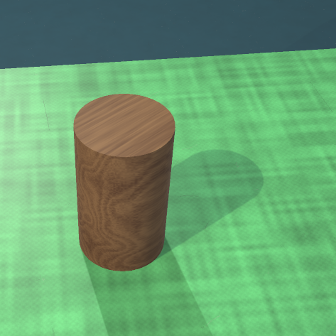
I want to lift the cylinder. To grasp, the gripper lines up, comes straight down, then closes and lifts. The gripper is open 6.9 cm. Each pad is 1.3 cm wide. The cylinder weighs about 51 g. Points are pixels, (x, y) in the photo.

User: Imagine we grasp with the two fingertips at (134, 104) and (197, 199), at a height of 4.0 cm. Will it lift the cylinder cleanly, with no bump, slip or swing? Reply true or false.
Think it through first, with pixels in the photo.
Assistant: Way in: clear.
The fingers overlap it by 2.8 cm from their tips.
They meet a corner or a slope.
That's too steep for friction to hold.
Answer: false
